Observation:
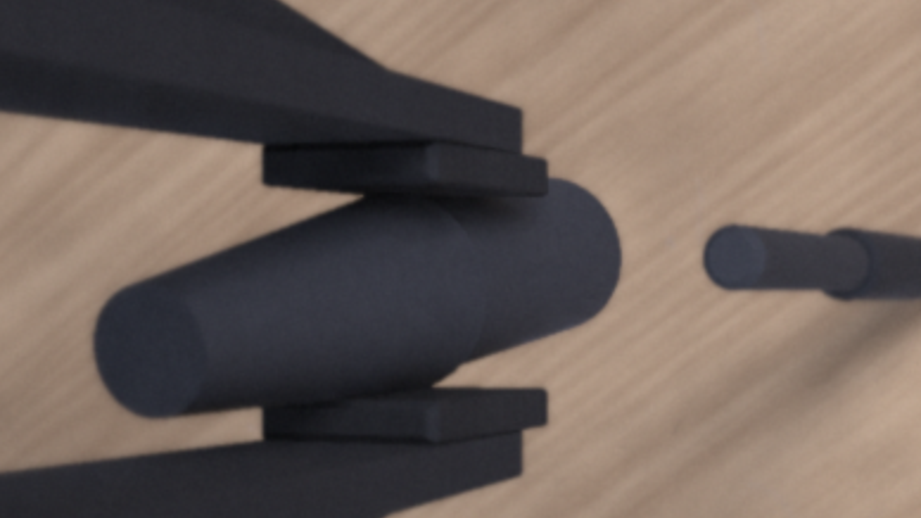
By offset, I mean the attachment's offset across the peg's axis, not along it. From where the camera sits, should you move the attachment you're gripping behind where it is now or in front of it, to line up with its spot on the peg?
In front
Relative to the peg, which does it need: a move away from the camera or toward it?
toward
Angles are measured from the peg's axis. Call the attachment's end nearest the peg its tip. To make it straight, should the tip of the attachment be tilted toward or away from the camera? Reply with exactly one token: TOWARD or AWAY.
AWAY
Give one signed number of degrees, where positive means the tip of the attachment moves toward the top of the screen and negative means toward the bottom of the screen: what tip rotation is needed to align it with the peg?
-7.5
